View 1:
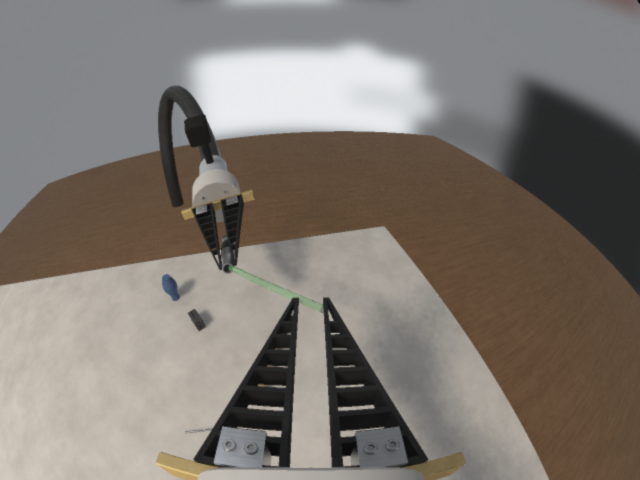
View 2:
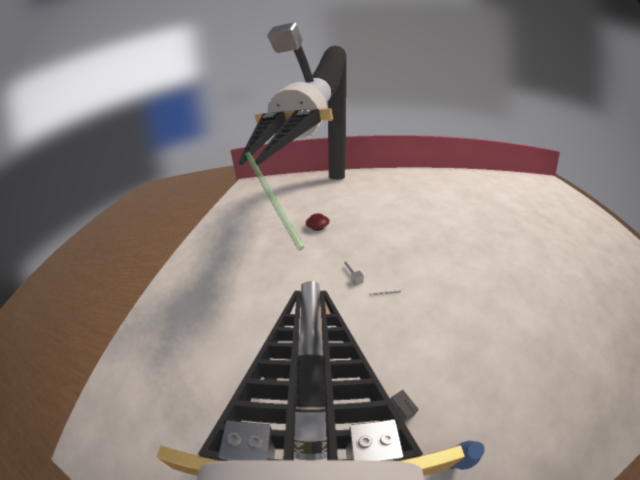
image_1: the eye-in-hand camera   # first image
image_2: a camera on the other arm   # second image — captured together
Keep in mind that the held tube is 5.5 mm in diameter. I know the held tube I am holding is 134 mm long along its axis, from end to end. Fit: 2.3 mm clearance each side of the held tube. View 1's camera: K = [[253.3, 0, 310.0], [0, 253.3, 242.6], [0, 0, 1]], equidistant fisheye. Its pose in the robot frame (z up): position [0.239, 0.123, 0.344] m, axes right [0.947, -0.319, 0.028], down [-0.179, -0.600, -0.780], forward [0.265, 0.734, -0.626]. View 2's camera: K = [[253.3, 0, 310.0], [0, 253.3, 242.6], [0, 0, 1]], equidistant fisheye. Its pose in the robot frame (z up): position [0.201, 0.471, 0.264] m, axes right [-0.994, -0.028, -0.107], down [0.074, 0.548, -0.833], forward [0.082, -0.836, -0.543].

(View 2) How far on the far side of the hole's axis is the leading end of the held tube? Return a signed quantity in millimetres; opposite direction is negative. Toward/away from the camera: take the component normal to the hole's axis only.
-10
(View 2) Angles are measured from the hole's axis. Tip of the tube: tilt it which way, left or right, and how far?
26.5° to the left
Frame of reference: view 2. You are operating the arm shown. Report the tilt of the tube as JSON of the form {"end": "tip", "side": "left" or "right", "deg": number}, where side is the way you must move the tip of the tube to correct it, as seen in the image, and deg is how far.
{"end": "tip", "side": "left", "deg": 26.5}
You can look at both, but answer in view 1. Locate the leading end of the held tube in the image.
[230, 267]
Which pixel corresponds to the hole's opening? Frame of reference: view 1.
[227, 268]
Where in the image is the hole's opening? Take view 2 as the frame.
[310, 285]
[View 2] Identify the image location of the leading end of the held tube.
[301, 248]
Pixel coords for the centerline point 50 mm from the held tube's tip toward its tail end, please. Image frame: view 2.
[275, 203]
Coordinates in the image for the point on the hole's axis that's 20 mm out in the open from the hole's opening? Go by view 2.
[310, 261]
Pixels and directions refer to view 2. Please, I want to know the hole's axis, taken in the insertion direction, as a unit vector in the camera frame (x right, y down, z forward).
[0.00, 0.80, -0.60]
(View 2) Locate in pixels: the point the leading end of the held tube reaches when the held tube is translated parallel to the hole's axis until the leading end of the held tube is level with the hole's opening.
[300, 278]
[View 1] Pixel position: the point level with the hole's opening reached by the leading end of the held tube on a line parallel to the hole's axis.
[230, 259]
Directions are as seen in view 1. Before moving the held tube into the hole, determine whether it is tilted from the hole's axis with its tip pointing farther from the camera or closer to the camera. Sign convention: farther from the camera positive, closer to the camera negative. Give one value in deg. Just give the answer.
9.8
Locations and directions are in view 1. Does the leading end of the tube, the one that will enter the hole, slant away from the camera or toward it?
away
